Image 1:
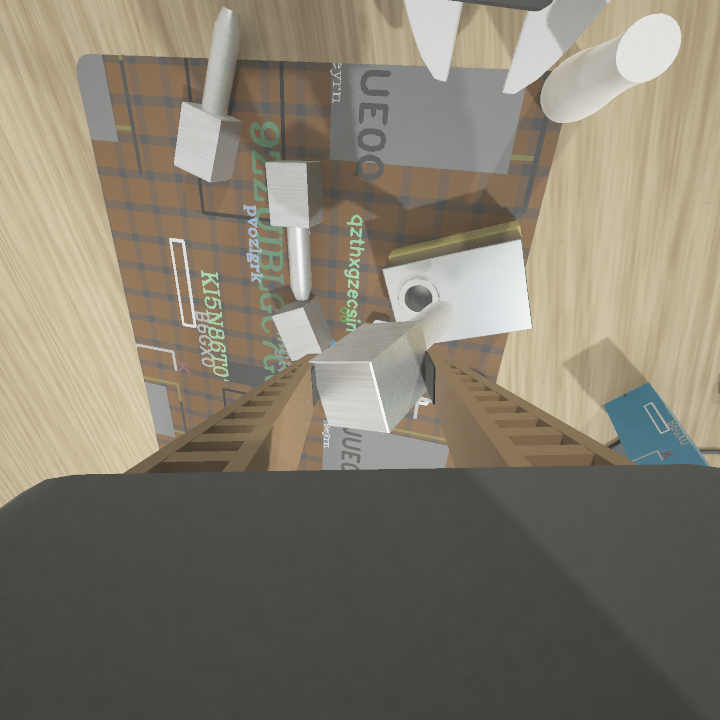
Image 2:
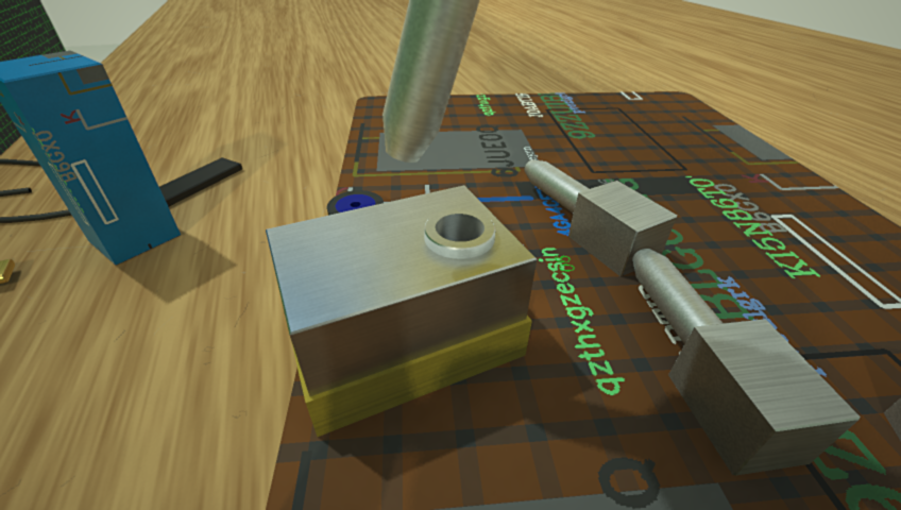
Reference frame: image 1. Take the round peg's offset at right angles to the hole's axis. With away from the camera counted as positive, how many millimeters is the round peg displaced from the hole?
-9.4 mm
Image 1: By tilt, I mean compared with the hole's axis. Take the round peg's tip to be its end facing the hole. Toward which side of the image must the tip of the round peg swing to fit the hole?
Left
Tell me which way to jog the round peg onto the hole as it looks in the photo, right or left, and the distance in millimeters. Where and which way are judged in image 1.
Left, 15.8 millimeters
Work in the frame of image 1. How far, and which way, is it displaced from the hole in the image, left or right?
15.8 mm right
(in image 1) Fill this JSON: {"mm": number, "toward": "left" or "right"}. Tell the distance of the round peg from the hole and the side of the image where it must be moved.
{"mm": 15.8, "toward": "left"}
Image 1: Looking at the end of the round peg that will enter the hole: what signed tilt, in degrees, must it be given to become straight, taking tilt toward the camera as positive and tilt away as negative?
-5°
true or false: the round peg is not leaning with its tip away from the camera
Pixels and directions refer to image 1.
true
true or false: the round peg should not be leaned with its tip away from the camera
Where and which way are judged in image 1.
false
